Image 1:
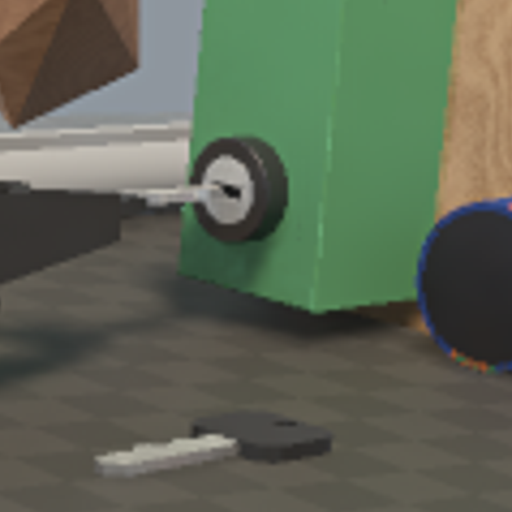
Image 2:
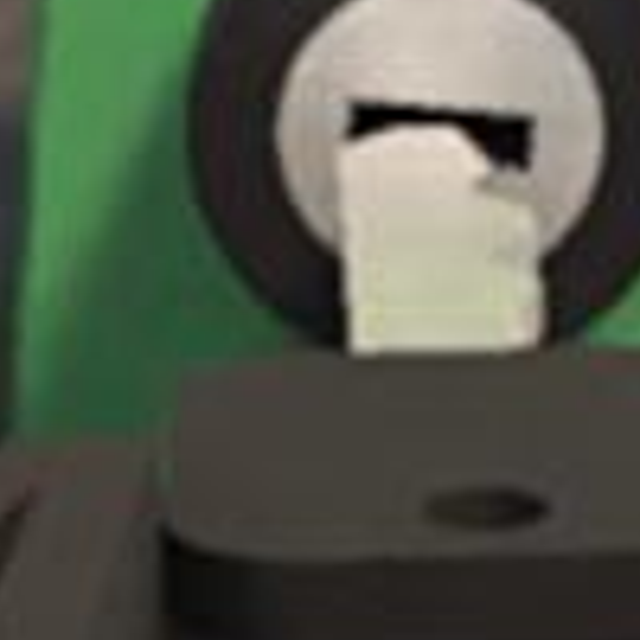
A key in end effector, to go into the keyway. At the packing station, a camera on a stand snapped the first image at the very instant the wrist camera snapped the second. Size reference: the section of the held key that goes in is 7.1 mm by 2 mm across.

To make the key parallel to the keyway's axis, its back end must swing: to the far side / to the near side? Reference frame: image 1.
Far side

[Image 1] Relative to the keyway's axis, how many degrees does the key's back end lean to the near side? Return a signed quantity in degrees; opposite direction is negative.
2.6

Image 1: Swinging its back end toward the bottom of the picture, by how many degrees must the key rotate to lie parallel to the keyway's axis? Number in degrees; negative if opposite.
0.3

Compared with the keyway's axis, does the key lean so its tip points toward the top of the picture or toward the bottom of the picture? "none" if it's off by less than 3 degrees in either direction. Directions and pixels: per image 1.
none

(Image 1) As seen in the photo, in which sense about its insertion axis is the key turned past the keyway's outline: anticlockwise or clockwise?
anticlockwise

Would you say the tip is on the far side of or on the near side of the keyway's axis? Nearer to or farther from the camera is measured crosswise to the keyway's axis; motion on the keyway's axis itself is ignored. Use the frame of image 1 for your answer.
Far side

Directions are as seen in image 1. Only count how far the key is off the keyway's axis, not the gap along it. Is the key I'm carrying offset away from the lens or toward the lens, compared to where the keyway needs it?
It's offset away from the lens.
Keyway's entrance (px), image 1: (227, 190)
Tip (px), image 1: (219, 192)
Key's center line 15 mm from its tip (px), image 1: (170, 196)
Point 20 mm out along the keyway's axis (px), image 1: (157, 196)
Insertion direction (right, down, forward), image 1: [0.66, 0.02, 0.75]
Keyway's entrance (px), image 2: (440, 134)
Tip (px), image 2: (425, 151)
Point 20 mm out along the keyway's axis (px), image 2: (439, 285)
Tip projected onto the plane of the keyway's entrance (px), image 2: (425, 140)
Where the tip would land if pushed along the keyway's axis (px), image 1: (225, 191)

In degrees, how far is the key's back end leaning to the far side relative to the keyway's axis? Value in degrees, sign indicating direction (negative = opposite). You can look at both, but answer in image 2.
-0.7

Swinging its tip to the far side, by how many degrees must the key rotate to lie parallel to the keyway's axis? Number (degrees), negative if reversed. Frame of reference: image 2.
-0.7
